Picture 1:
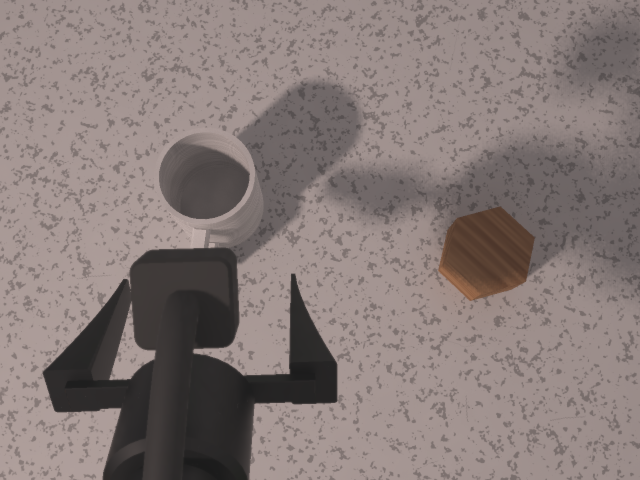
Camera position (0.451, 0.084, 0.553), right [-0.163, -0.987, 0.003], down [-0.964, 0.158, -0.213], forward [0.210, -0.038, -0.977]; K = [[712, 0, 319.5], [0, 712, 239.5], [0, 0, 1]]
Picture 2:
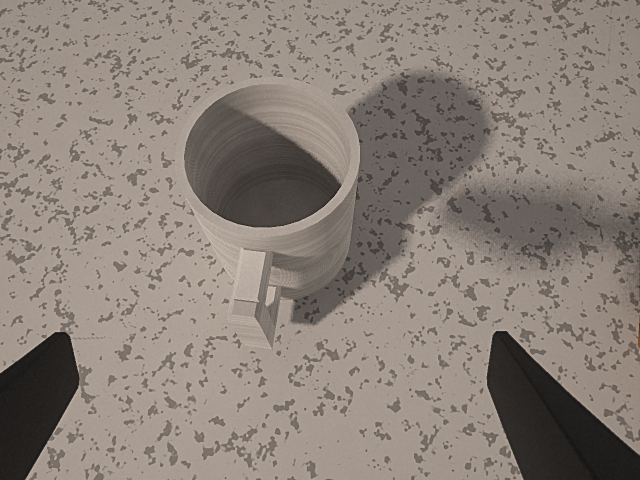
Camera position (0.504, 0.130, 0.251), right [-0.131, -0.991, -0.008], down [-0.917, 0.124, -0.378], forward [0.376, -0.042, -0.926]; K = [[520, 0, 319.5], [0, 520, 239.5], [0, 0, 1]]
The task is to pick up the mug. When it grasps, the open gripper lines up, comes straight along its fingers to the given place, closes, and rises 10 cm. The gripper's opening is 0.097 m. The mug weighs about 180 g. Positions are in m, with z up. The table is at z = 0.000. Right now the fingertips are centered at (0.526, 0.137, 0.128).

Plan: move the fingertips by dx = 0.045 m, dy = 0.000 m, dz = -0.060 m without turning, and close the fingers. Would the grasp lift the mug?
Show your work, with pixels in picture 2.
Open fingertips: (150, 264) and (410, 263)
Their height above the table: 0.068 m
Way in: clear.
The fingers overlap it by 0.010 m from their tips.
Width at the pads: 0.011 m
Once gripped, the pads press on it head-on.
Weight: about 180 g
Center of mass: (275, 218)
The pads can hold that.
Answer: Yes.
